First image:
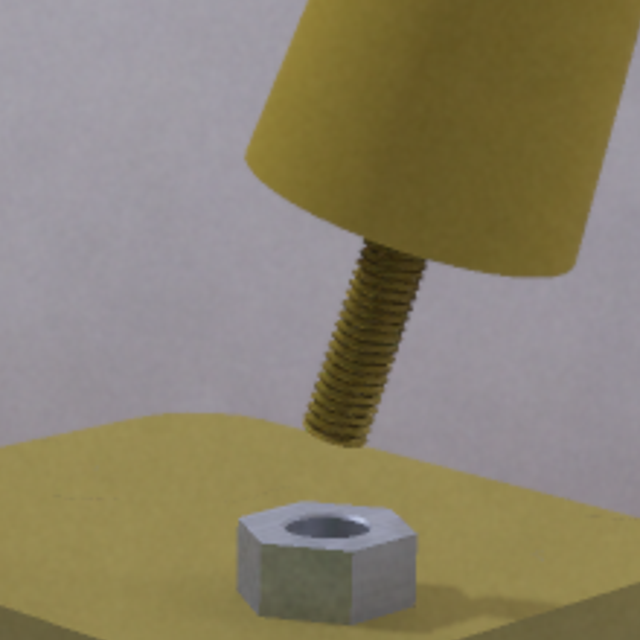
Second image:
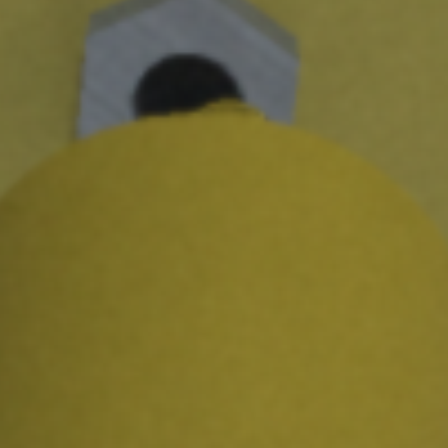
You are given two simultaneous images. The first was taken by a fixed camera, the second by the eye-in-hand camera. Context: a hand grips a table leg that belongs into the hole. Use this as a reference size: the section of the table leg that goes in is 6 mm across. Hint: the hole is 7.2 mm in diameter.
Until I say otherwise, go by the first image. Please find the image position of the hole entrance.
(327, 525)
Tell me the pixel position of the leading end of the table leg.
(333, 434)
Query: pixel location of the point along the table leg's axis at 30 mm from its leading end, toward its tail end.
(443, 111)
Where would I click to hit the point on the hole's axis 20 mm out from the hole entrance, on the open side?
(333, 295)
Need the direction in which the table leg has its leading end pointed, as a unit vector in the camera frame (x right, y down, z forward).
[-0.32, 0.93, 0.21]
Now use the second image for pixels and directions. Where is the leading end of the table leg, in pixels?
(230, 140)
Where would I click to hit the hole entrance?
(186, 111)
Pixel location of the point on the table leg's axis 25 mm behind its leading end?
(208, 383)
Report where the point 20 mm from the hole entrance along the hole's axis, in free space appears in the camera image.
(182, 197)
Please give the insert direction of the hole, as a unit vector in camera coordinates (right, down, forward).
[-0.01, -0.49, 0.87]
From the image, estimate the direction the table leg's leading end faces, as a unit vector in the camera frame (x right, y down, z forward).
[0.04, -0.72, 0.69]
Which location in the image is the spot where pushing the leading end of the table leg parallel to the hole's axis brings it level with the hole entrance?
(230, 111)
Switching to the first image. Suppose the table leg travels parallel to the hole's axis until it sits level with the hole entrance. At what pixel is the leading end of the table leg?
(331, 516)
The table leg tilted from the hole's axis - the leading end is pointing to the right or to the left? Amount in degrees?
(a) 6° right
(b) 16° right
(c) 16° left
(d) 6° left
c
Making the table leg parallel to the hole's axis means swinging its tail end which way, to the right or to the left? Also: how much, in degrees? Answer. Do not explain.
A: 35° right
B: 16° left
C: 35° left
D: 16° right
B
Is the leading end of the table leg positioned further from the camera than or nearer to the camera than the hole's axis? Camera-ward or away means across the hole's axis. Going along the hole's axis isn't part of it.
Further
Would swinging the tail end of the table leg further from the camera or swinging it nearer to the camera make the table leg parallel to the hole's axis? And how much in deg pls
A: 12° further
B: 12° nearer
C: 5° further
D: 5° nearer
C
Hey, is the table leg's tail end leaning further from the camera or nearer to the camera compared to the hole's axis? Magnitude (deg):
Nearer, 5°
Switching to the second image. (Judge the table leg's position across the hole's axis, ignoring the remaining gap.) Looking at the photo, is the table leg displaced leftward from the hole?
No
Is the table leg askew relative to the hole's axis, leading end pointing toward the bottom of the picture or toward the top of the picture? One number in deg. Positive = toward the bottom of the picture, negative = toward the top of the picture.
-17
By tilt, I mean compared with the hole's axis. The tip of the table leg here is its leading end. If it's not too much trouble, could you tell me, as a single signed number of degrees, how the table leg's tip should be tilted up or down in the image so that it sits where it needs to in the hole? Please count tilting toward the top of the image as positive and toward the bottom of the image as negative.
-17°
